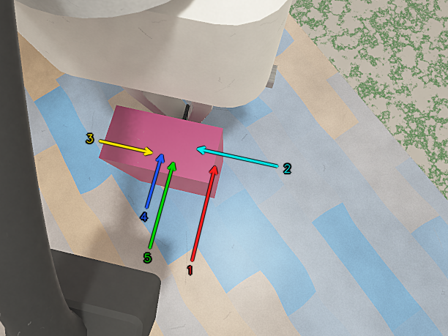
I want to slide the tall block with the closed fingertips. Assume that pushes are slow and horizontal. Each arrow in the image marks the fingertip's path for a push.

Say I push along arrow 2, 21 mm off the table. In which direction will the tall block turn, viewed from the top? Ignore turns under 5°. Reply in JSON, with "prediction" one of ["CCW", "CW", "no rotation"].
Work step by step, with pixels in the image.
The push goes from (277, 166) to (198, 149).
In the image, it goes mostly left.
The center of mass is at (173, 159). Projected to the push's height, it's at (177, 165).
The push's line passes above the center of mass.
Pushing left, above the center of mass, turns it counterclockwise.
Answer: {"prediction": "CCW"}
